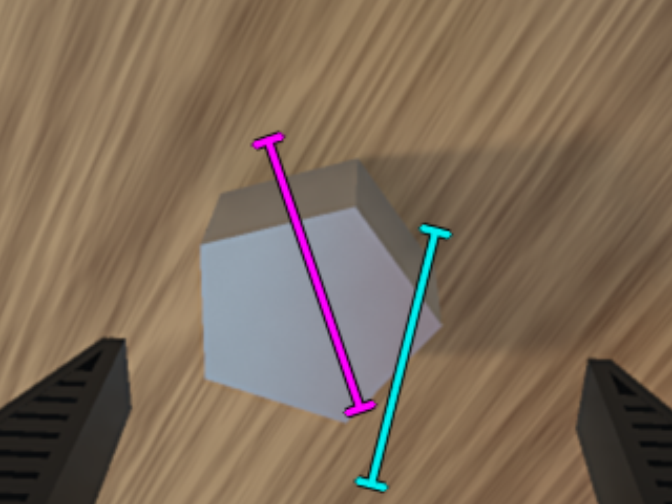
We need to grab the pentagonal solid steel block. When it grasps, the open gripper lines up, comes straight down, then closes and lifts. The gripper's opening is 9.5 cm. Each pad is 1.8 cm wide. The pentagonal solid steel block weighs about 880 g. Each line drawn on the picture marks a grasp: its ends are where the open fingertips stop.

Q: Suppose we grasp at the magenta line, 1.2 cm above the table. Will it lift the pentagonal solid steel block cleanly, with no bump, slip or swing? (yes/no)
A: yes
